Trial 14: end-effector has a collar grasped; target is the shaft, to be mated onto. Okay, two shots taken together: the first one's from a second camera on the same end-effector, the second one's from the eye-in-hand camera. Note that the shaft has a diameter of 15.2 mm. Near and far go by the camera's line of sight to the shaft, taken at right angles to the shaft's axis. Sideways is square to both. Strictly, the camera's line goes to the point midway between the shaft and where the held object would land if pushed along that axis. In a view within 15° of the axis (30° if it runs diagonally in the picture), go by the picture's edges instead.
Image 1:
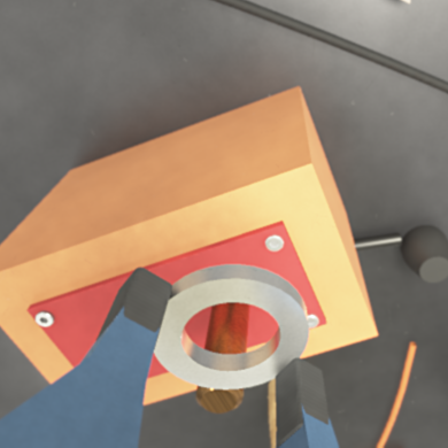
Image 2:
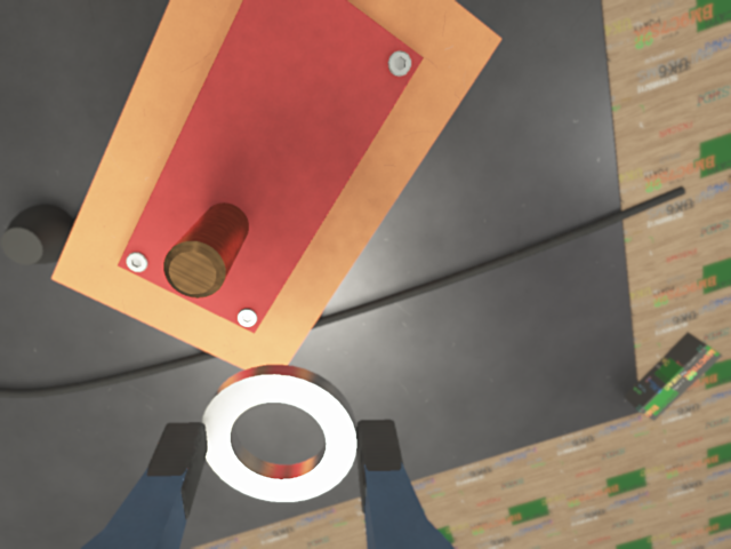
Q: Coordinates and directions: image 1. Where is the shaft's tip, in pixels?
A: (218, 401)
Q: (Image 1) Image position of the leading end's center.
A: (232, 322)
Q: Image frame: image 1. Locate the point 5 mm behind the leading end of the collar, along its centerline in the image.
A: (231, 337)
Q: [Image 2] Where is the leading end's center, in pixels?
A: (281, 428)
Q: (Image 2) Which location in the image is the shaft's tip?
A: (192, 273)
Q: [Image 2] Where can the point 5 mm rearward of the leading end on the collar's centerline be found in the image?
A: (278, 441)
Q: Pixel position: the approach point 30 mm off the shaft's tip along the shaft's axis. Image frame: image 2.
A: (152, 331)
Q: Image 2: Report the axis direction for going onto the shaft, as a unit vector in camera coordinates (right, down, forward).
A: [-0.07, -0.39, 0.92]
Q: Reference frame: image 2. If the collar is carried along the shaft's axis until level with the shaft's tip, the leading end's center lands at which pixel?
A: (284, 401)
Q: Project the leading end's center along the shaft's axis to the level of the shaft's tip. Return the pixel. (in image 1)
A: (235, 293)
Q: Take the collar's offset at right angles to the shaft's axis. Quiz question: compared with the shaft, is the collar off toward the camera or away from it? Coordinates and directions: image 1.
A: Toward it
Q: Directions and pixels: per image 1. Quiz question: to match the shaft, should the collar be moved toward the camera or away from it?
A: Away from it
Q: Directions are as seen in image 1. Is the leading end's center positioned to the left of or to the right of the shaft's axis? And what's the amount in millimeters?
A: Right, 1 mm
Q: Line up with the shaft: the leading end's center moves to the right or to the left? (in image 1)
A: Left
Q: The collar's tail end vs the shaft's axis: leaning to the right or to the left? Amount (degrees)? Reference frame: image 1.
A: Right, 4°
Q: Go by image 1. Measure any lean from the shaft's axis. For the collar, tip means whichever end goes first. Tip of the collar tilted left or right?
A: Left
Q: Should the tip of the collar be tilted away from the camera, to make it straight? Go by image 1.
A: Yes
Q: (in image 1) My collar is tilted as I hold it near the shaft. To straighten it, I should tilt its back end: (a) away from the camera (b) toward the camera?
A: b
